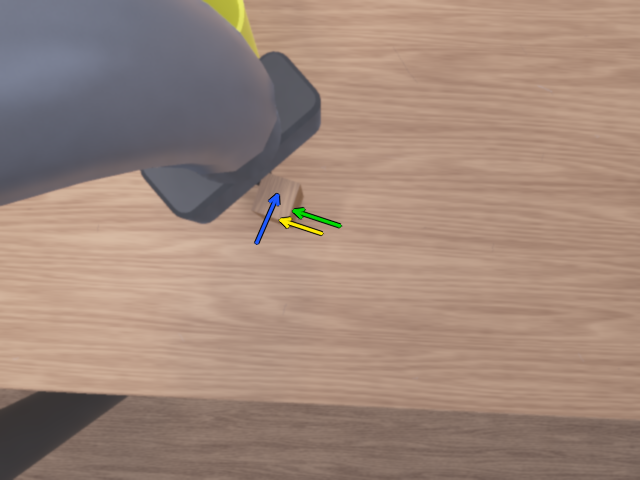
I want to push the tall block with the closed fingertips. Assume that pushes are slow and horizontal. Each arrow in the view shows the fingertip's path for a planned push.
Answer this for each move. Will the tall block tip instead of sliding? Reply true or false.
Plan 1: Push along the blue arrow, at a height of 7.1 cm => true
